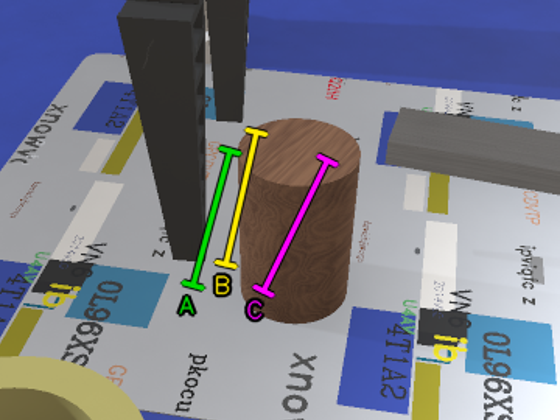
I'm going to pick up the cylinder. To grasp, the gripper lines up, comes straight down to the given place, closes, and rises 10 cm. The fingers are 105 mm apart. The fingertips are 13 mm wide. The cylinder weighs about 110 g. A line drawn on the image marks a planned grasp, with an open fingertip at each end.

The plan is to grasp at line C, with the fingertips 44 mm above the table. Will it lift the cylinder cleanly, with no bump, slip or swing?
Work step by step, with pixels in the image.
Open fingertips: (263, 291) and (327, 160)
Way in: clear.
The fingers overlap it by 36 mm from their tips.
Width at the pads: 53 mm
Once gripped, the pads press on it head-on.
Weight: about 110 g
Center of mass: (296, 223), 1 mm horizontally from the middle of where it's gripped
The pads can hold that.
Answer: Yes
